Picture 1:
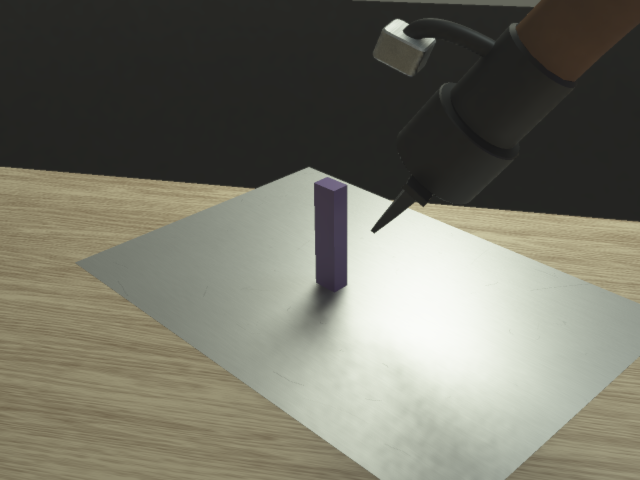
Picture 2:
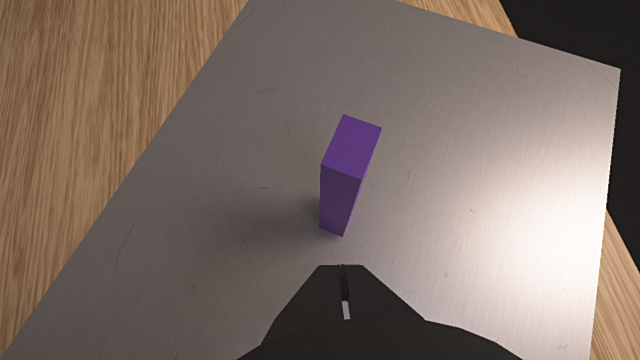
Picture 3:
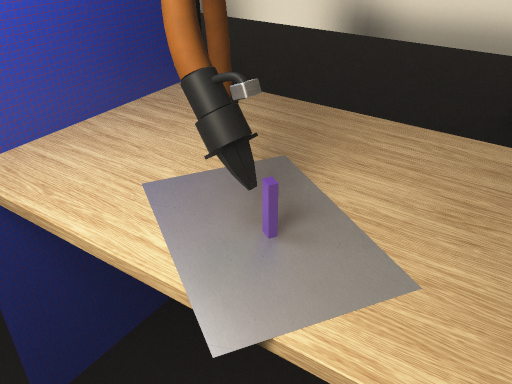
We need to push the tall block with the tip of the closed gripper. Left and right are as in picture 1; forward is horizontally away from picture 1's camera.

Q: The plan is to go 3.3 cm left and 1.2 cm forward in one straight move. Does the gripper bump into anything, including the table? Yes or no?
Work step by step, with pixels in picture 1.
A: Path of the gripper's tip: (375, 228) to (335, 221)
Height above the table: 6.9 cm to 6.9 cm
After 2.8 cm, a finger hits the tall block at (346, 217).
Answer: Yes
